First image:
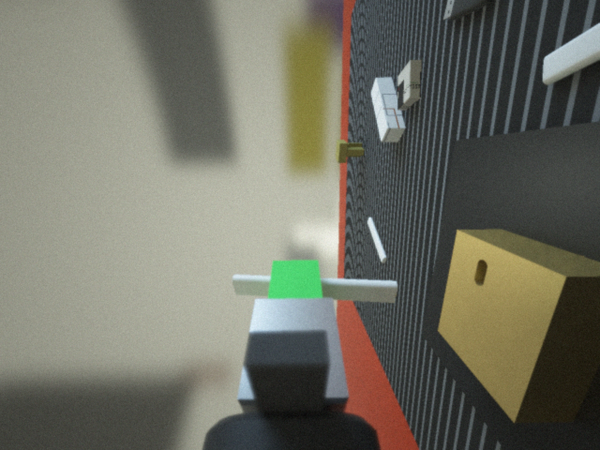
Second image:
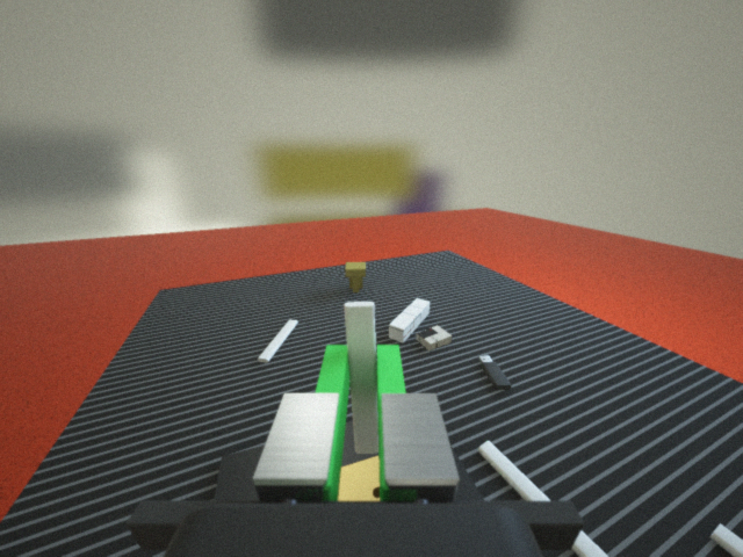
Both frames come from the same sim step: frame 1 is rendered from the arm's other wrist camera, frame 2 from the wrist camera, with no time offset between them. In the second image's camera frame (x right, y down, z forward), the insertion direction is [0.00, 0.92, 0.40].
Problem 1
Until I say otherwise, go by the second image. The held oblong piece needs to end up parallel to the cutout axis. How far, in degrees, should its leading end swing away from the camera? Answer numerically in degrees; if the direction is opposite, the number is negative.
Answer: 6
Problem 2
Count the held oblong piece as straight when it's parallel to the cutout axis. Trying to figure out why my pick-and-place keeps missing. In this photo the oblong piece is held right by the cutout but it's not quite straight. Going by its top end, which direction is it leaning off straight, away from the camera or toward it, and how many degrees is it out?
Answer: Away from the camera, 6°
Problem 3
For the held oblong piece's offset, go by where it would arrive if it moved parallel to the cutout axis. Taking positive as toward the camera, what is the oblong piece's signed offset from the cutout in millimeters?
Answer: +3.7 mm
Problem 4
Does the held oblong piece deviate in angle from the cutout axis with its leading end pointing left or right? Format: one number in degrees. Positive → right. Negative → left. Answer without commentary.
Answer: 3
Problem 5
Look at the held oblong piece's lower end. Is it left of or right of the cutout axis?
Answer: Left
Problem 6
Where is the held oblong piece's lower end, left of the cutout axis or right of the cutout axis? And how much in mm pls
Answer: Left, 9.6 mm
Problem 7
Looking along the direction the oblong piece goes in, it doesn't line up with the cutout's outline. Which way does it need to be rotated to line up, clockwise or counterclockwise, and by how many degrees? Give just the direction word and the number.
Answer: counterclockwise 18
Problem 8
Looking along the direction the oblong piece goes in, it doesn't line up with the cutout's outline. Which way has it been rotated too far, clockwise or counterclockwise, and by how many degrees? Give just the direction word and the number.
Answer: clockwise 18
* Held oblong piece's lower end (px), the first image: (394, 292)
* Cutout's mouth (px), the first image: (480, 272)
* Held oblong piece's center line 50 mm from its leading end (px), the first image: (300, 287)
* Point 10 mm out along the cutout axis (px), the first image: (461, 273)
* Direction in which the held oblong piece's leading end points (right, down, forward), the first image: [0.99, 0.01, -0.11]
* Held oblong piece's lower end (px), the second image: (367, 449)
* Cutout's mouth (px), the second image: (383, 490)
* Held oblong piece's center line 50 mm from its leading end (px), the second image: (363, 372)
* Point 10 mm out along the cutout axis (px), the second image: (383, 480)
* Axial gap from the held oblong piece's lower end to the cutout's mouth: 43.4 mm
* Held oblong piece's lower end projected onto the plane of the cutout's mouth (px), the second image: (367, 496)
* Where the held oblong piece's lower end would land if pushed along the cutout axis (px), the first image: (477, 290)
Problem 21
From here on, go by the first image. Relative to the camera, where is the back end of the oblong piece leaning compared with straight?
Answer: Away from the camera
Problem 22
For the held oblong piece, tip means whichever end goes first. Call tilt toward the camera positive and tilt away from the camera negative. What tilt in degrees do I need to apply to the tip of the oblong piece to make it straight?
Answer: -6°
